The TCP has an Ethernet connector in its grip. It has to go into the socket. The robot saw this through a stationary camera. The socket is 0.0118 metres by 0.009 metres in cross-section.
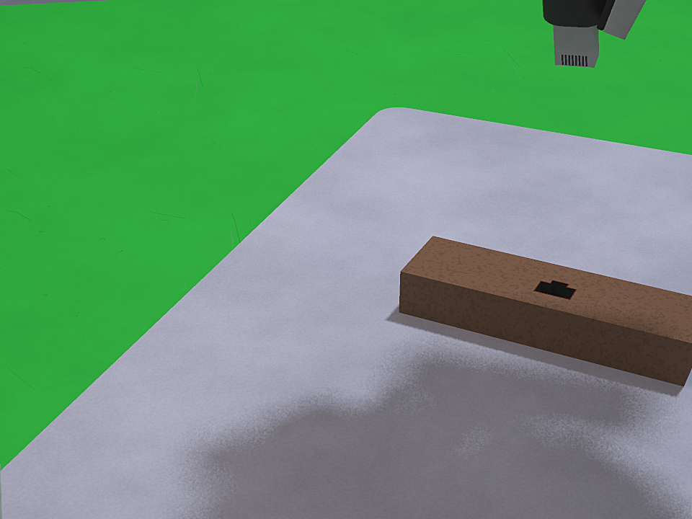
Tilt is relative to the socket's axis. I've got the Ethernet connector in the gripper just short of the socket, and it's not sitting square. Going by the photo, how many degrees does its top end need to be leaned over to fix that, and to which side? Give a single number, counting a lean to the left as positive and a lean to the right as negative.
-7°
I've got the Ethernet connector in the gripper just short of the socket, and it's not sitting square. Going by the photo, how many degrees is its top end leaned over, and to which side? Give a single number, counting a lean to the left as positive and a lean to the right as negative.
7°
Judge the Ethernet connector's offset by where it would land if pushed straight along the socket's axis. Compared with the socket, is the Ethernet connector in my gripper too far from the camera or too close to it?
It's too close to the camera.
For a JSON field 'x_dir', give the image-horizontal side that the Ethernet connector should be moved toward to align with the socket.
right
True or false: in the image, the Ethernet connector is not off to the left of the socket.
False
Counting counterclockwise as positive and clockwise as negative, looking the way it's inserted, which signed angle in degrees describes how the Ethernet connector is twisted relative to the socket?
5°
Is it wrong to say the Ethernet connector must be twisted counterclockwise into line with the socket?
Yes
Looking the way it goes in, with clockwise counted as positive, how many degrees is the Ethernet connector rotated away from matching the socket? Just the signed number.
-5
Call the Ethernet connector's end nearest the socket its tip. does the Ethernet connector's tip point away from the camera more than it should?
yes
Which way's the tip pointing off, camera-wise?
Away from the camera.
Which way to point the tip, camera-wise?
Toward the camera.
